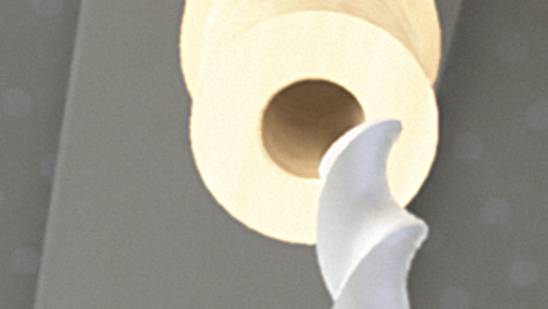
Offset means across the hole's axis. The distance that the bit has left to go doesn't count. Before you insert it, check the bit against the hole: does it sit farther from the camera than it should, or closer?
Closer
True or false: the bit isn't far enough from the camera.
True
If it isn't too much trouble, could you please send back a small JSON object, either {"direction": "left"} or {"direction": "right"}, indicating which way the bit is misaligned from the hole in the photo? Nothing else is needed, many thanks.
{"direction": "right"}
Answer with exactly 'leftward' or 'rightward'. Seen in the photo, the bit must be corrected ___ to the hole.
leftward
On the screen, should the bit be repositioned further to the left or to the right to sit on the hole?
It should be repositioned further to the left.
